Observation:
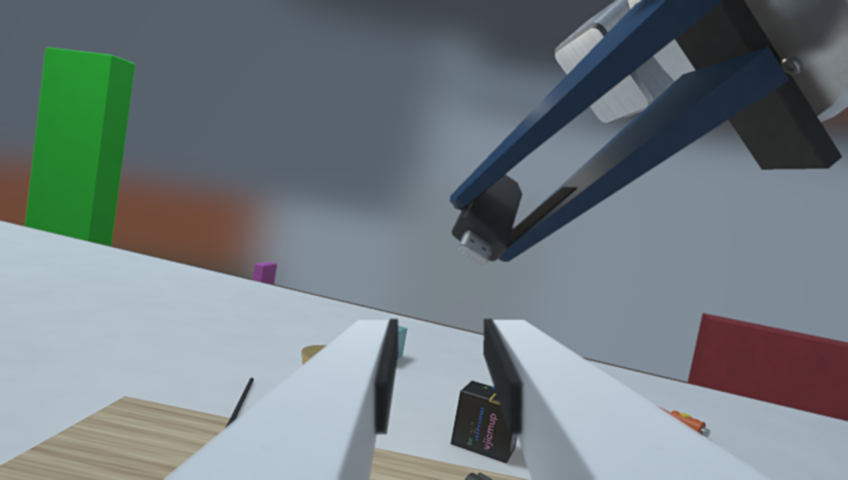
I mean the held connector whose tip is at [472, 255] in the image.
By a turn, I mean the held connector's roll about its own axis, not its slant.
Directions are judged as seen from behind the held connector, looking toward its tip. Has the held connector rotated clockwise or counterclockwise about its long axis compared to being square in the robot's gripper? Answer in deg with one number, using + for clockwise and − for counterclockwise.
17
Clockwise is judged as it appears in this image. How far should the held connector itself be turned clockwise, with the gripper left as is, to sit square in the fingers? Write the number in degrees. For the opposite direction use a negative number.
17
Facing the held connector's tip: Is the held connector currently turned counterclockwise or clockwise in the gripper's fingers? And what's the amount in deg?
17° counterclockwise
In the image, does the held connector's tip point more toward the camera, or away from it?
toward
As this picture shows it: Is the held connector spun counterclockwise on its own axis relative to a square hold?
yes
